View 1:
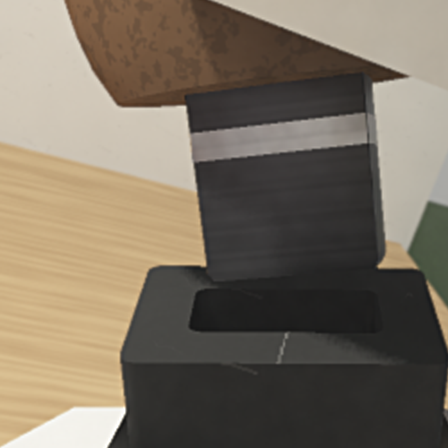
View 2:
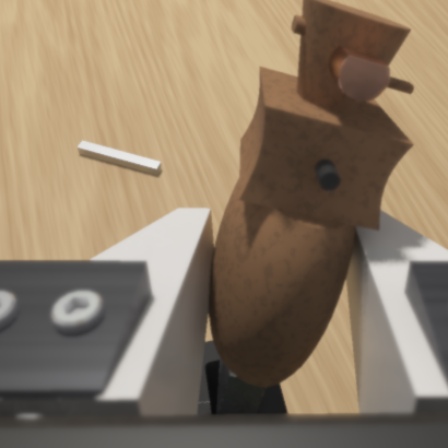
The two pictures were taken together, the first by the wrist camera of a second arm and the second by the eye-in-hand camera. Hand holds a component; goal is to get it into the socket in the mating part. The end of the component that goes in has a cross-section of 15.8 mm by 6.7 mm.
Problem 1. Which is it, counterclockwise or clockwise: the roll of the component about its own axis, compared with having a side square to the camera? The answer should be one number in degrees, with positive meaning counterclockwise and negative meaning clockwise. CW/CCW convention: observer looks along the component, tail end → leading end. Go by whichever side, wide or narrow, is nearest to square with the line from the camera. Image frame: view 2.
13
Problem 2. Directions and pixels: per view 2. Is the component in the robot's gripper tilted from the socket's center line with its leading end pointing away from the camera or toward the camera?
Toward
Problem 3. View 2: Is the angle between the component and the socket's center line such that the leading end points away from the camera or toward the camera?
Toward
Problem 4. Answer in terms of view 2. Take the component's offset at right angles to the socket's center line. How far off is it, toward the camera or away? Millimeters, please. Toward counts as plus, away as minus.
+1 mm
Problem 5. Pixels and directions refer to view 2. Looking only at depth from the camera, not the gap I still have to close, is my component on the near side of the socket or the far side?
It's on the near side.
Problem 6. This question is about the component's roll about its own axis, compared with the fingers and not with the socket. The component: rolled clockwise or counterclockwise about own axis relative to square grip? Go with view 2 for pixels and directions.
Counterclockwise
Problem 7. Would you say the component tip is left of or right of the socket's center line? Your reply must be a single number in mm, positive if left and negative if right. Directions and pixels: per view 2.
-1
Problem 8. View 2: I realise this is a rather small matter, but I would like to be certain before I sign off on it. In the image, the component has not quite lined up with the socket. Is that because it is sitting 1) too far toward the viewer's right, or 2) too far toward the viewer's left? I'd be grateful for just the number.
1
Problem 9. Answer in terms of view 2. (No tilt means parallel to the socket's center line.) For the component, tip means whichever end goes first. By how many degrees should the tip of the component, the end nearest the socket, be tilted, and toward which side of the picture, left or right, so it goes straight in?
19° to the right
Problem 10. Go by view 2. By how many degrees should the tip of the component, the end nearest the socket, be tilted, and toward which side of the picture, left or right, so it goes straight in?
19° to the right
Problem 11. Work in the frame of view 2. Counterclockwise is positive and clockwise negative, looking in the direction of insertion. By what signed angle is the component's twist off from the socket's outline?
-11°
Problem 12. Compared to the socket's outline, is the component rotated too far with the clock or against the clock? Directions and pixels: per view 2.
with
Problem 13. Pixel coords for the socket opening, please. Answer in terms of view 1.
(286, 309)
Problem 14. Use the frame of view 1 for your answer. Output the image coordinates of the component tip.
(299, 270)
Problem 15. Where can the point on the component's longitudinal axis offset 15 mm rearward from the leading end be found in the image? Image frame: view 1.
(281, 104)
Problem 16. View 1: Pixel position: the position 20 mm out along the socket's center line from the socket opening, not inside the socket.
(287, 95)
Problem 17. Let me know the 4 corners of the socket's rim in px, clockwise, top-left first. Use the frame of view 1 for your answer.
(196, 288), (376, 290), (384, 333), (187, 331)
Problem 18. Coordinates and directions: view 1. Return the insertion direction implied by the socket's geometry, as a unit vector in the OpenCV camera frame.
[-0.02, 0.86, 0.51]
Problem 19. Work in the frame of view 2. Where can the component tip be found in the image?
(234, 388)
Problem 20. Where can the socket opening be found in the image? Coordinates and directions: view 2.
(231, 395)
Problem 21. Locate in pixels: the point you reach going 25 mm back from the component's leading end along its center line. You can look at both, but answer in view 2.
(269, 281)
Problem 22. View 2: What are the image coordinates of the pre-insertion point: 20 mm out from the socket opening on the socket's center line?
(223, 328)
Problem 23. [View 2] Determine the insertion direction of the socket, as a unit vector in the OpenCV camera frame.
[0.00, 0.82, 0.57]
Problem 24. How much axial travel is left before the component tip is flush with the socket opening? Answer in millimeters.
4 mm
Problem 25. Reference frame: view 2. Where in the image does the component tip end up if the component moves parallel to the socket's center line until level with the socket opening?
(236, 400)
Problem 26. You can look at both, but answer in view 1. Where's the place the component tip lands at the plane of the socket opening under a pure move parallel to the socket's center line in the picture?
(298, 306)
